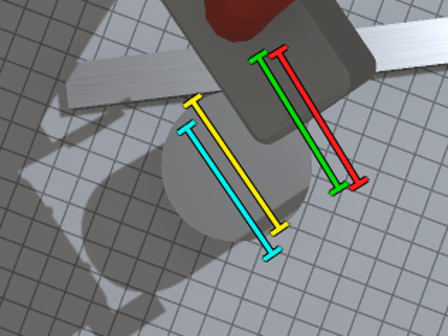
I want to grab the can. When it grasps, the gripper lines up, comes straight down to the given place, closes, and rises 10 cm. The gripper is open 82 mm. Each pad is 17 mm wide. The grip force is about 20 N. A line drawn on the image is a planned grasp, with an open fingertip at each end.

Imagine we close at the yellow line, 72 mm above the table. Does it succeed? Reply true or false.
true
